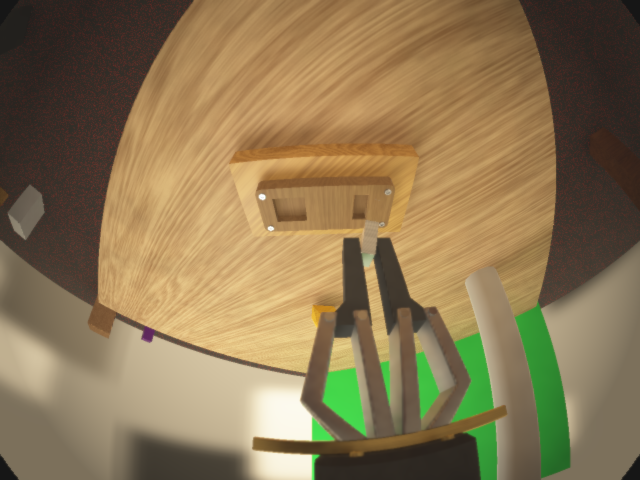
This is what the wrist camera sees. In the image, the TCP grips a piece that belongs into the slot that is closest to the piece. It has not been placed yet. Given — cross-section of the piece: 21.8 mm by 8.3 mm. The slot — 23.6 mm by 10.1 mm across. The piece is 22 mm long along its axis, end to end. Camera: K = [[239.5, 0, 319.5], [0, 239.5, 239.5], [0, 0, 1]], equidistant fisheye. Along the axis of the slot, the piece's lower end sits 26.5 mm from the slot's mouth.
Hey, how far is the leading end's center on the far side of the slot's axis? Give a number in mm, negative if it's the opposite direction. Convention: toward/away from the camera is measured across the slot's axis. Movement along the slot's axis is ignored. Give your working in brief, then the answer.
Leading end at [369, 229], slot at [360, 207]
Gap along the axis ≈ 26.5 mm
Pushed straight in, it lands at [364, 202]
Its miss has a component of 4.1 px to the near side
Scale that way ≈ 0.99 px/mm
Offset = 4.1 / 0.99 = 4.1 mm
Final answer: -4.1

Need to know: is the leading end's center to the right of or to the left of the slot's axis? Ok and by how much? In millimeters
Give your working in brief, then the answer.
Leading end at [369, 229], slot at [360, 207]
Gap along the axis ≈ 26.5 mm
Pushed straight in, it lands at [364, 202]
Its miss has a component of 4.9 px right
Scale that way ≈ 1.34 px/mm
Offset = 4.9 / 1.34 = 3.7 mm
Final answer: 3.7 mm right

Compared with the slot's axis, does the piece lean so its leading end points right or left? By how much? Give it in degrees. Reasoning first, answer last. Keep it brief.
Leading end at [369, 229]
20 mm back along its center line: [365, 256]
If it were straight, that would be at [374, 253]
The difference has a component of 8.8 px left
At about 1.62 px/mm, that's 8.8 / 1.62 = 5.4 mm
Its rear end leans asin(5.4 / 20) = 16° that way, so its leading end points right
Final answer: 16° right

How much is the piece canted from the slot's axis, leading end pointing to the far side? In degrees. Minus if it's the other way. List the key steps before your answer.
If it were straight, the piece would be seen about 48° from end-on
It's seen about 60° from end-on
Its rear end leans 60 - 48 = 12° to the far side, so its leading end points to the near side
Final answer: -12

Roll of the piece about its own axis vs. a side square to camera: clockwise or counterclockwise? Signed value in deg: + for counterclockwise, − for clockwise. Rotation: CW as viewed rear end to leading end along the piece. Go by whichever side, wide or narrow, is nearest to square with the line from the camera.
-5

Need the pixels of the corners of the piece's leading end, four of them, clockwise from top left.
[365, 219], [378, 222], [373, 237], [361, 235]

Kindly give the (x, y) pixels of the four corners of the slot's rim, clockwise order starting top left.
[354, 195], [368, 195], [365, 218], [352, 219]

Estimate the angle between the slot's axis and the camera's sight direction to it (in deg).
43

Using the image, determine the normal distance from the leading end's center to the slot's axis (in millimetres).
5.5
